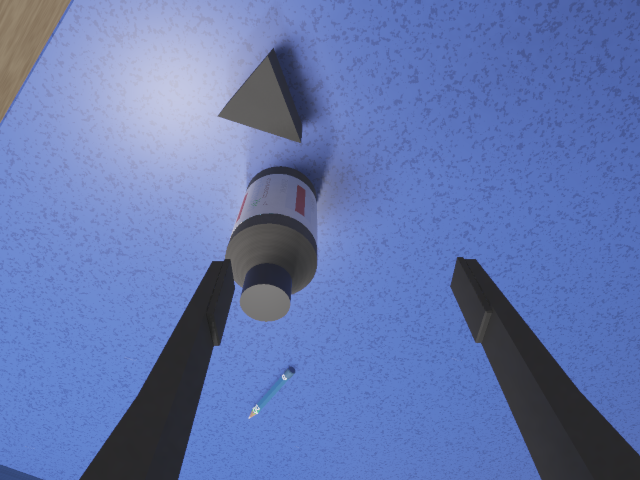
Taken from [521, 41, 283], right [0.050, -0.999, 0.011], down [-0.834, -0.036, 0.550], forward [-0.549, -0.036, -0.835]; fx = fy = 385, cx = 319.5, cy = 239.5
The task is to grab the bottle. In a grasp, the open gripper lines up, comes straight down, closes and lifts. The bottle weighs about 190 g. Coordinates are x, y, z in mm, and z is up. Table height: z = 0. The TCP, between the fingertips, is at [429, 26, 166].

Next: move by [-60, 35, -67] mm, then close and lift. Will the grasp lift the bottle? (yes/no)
yes
